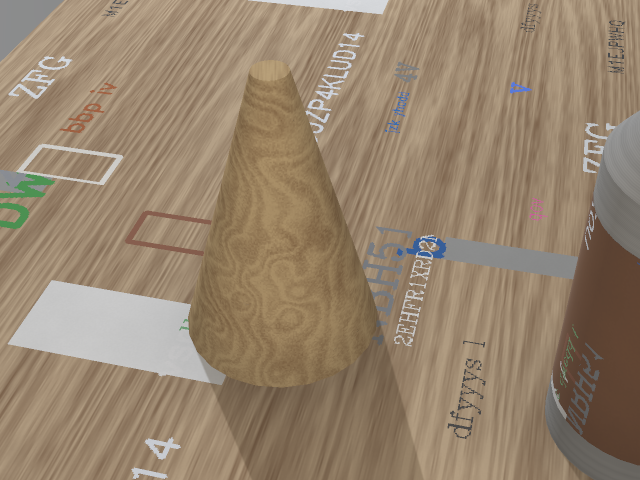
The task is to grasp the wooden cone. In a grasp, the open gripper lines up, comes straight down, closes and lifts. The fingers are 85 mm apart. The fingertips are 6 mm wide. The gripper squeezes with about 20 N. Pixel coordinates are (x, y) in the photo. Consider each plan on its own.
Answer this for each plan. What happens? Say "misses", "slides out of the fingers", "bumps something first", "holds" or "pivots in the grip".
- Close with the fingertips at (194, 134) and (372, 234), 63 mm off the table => holds
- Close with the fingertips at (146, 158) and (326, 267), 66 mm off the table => misses
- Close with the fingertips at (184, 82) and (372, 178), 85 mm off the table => holds
